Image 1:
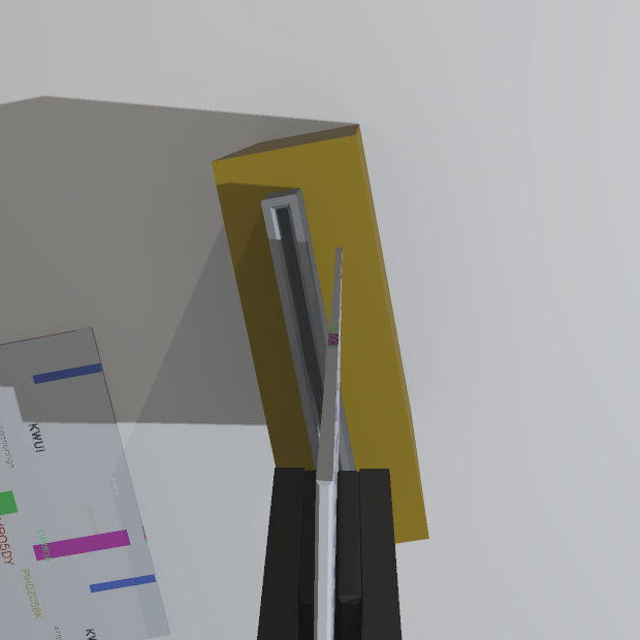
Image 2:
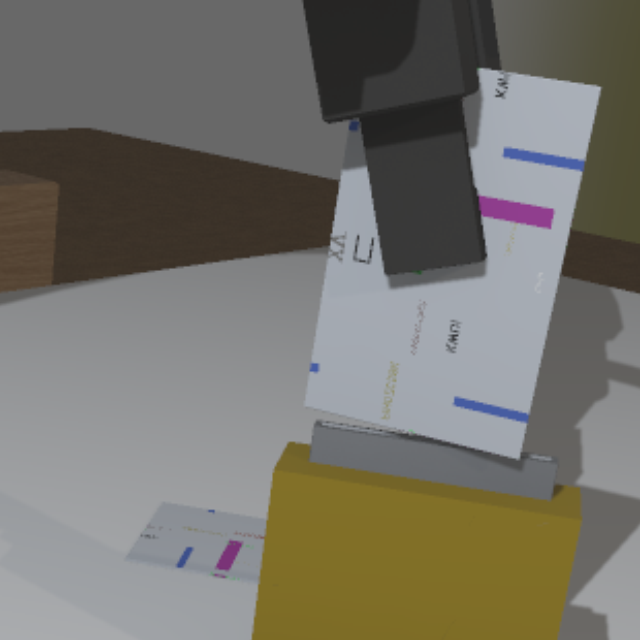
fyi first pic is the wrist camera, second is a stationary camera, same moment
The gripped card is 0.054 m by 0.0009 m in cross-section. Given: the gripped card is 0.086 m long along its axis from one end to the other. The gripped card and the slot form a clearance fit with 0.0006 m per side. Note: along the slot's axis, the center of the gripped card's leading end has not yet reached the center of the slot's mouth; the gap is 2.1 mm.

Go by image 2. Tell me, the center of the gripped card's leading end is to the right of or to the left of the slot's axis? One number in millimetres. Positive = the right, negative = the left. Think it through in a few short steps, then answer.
Tip at x=409, y=432, slot at x=434, y=441
Gap along the axis ≈ 2.1 mm
Pushed straight in, it lands at x=407, y=440
Its miss has a component of 26.7 px to the left
Scale that way ≈ 4.2 px/mm
Offset = 26.7 / 4.2 = 6.4 mm
So: -6.4

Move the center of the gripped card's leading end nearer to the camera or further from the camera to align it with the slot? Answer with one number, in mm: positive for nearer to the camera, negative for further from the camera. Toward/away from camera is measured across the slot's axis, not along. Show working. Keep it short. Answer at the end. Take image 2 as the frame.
Image 2: tip at x=409, y=432, slot at x=434, y=441
Image 1: tip at x=336, y=414, slot at x=313, y=375
Let g be the gap along the axis, d the offset away from image 2's camera, and s the offset to the right in image 2
s ≈ -6.4 mm
In image 2 it looks 1.3 mm out along the axis: 0.96 g + 0.29 d = 1.3
In image 1 it looks 4.7 mm across the axis (right is positive): -0.92 d - 0.39 s = 4.7
Solving: g = 2.1 mm, d = -2.4 mm
So: -2.4

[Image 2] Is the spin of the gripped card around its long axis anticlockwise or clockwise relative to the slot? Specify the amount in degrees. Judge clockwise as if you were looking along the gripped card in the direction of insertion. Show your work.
Across its tip, its midline runs from x=309, y=407 to x=513, y=458
Matched to the slot, that would run from x=304, y=413 to x=516, y=451
So it's rolled about 11° clockwise
So: 11° clockwise

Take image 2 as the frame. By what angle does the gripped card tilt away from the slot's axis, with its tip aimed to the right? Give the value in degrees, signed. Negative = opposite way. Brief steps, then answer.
Tip at x=409, y=432
50 mm back along its center line: x=447, y=228
If it were straight, that would be at x=442, y=226
The difference has a component of 5.9 px to the right
At about 4.42 px/mm, that's 5.9 / 4.42 = 1.3 mm
Its rear end leans asin(1.3 / 50) = 1° that way, so its tip points to the left
So: -1

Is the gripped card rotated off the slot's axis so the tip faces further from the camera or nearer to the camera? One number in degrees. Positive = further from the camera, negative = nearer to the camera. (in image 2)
+2

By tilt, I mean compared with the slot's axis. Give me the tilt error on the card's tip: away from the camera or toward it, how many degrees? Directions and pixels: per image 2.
Away from the camera, 2°

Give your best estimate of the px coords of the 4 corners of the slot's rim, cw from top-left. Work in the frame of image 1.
x=274, y=212, x=287, y=209, x=350, y=528, x=338, y=530

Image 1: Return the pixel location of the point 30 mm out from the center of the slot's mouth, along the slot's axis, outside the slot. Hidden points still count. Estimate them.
x=298, y=453

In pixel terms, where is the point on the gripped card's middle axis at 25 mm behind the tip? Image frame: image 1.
x=334, y=480

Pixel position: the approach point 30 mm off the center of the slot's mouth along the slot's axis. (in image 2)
x=454, y=321

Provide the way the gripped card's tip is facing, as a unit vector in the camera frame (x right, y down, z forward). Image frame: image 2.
[-0.10, 0.92, 0.39]

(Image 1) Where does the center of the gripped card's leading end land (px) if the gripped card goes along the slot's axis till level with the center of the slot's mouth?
x=336, y=409

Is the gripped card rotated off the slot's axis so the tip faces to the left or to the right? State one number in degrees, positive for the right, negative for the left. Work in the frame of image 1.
-1
